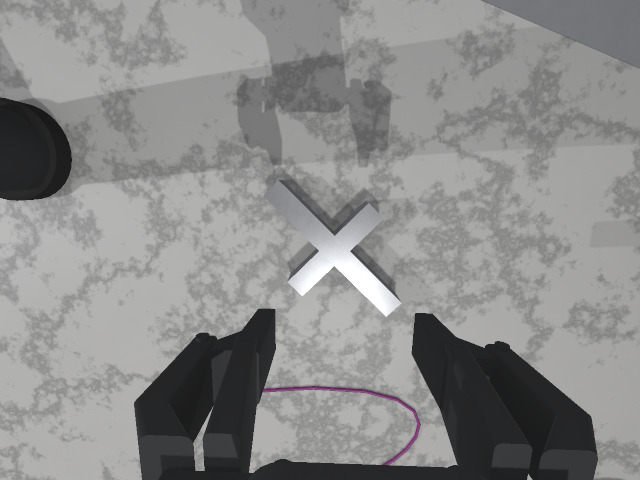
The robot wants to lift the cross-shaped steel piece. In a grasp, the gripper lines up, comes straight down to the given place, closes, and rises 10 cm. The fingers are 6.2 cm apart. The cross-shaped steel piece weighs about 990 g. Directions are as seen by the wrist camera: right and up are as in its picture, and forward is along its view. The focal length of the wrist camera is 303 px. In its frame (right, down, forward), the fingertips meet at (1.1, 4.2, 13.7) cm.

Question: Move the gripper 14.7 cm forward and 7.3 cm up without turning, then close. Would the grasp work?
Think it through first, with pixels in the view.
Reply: Open fingertips: (298, 205) and (365, 207)
Their height above the table: 1.2 cm
Way in: a finger hits the cross-shaped steel piece at (375, 219).
Answer: No
